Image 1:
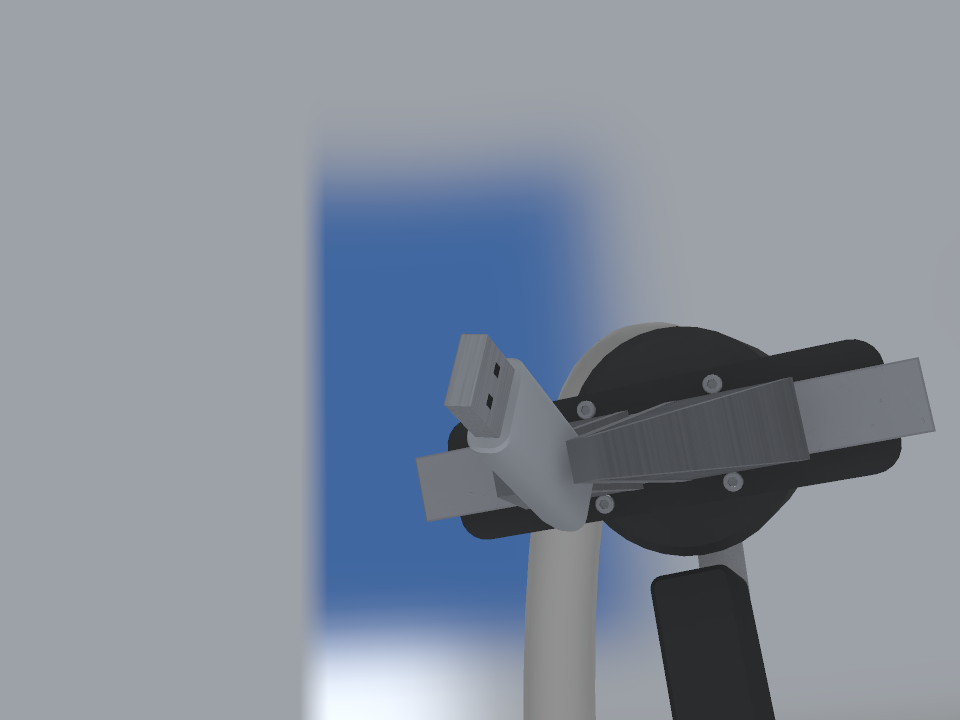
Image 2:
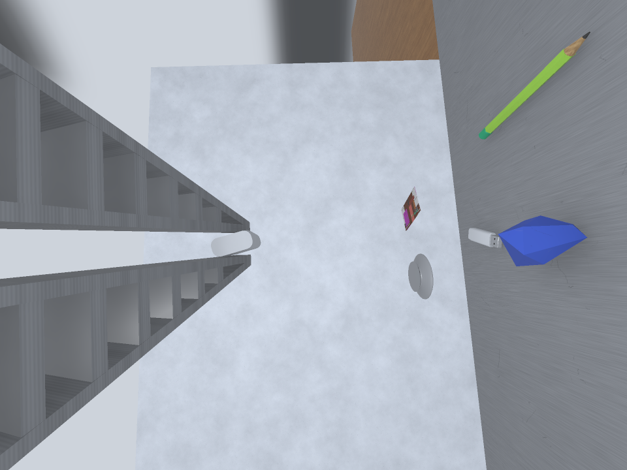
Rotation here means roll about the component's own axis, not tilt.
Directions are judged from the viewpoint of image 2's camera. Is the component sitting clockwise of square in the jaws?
no

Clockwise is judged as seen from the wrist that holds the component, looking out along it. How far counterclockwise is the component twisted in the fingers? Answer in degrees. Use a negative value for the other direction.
14
